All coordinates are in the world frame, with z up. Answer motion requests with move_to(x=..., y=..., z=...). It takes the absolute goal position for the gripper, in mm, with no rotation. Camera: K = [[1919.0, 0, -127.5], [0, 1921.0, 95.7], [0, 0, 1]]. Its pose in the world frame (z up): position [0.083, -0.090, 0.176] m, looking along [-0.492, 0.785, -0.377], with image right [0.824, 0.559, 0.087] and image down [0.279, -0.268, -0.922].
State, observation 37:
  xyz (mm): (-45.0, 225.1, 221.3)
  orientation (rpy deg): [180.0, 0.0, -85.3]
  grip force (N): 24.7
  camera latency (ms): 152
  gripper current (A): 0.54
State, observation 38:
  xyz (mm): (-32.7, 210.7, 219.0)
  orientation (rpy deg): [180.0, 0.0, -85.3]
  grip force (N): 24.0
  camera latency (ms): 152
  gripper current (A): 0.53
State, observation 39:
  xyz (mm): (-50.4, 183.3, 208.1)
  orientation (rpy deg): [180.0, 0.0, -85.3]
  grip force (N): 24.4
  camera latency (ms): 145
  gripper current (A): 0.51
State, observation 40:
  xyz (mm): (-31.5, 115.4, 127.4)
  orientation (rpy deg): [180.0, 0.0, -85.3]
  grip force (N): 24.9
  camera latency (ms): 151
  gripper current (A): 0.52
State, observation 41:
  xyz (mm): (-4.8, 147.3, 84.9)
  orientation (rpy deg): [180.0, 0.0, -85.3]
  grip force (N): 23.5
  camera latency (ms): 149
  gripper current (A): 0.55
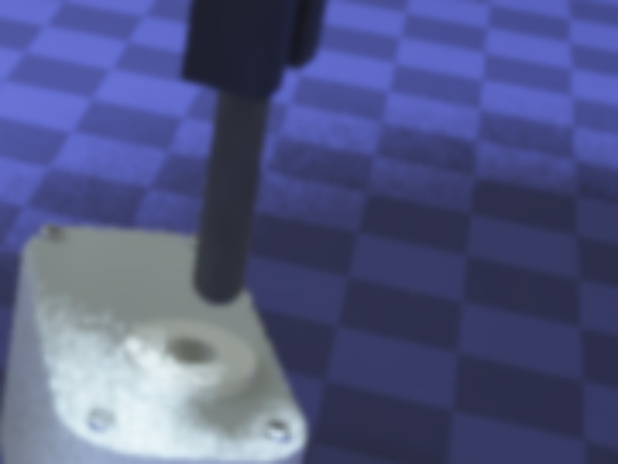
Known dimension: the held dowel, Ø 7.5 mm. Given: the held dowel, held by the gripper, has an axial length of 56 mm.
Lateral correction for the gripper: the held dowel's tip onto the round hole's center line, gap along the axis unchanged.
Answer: move_to(x=-8.3, y=150.1, z=84.9)
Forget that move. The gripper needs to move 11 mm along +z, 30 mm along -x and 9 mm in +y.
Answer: move_to(x=-34.8, y=156.3, z=95.9)
